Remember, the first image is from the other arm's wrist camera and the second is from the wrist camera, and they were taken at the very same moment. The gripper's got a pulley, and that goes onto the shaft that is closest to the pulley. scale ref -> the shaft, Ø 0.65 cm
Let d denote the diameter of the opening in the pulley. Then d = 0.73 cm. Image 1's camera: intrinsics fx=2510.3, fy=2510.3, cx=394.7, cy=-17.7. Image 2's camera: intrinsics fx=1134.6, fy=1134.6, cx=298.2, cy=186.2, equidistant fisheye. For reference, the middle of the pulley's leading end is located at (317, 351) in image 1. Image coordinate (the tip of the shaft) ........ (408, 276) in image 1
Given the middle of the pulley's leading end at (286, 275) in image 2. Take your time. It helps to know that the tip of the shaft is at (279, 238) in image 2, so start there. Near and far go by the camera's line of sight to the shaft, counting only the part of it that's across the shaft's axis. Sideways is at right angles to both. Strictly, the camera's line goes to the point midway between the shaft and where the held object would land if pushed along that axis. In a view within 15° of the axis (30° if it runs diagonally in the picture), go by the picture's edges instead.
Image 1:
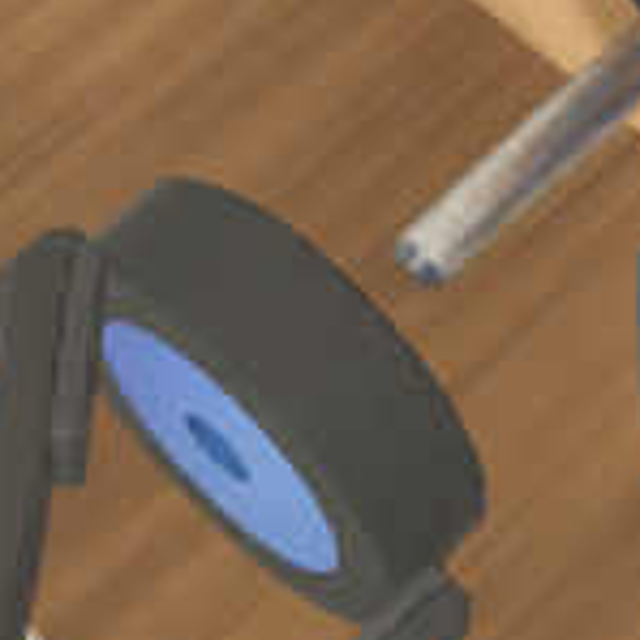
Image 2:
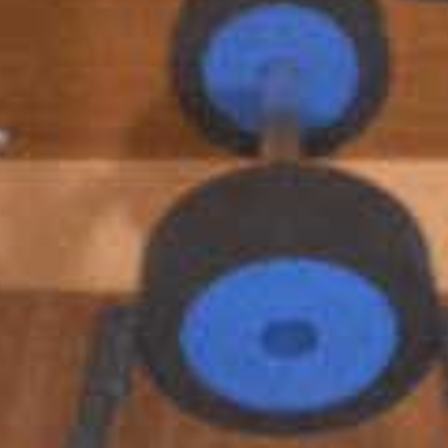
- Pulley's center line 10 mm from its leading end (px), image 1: (232, 433)
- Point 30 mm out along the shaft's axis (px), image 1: (150, 512)
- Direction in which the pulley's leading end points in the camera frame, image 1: [0.68, -0.61, 0.42]
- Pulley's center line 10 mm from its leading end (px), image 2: (288, 329)
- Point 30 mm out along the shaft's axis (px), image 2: (279, 398)
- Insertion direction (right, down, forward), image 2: [-0.01, -0.62, 0.79]
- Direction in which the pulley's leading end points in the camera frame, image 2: [-0.04, -0.62, 0.79]
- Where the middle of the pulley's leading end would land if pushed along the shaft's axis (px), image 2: (285, 219)
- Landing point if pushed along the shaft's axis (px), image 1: (414, 262)

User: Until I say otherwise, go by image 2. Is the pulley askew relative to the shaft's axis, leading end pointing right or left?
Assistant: Left

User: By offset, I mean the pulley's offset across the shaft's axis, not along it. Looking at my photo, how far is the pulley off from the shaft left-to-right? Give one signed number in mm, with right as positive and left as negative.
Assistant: +0.9 mm

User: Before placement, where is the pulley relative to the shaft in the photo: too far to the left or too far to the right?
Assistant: It's too far to the right.

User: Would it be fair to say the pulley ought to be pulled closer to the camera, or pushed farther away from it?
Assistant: pushed

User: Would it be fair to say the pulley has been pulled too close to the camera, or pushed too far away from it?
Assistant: pulled

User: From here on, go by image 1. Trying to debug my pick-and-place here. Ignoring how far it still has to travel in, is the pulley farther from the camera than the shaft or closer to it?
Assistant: Closer
